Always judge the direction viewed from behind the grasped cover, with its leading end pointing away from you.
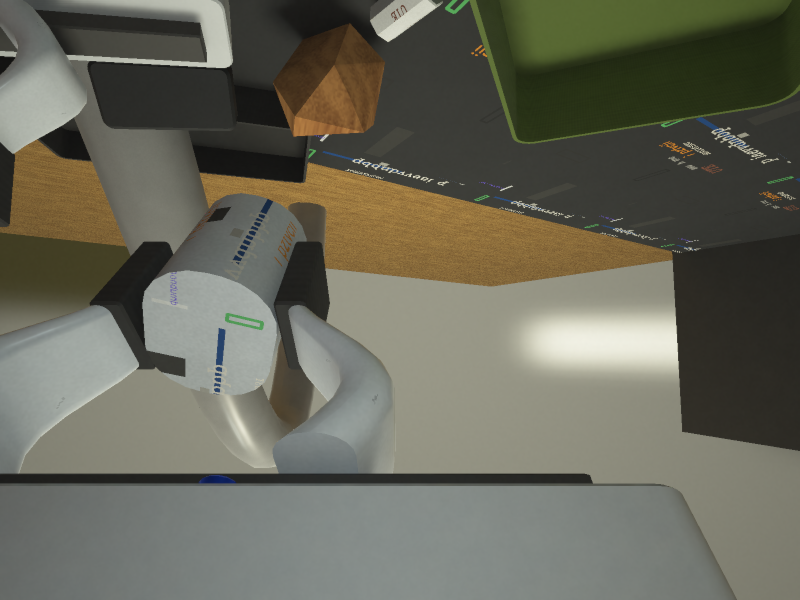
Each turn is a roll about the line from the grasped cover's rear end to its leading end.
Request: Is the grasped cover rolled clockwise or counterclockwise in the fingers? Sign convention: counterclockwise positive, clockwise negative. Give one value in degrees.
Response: -18
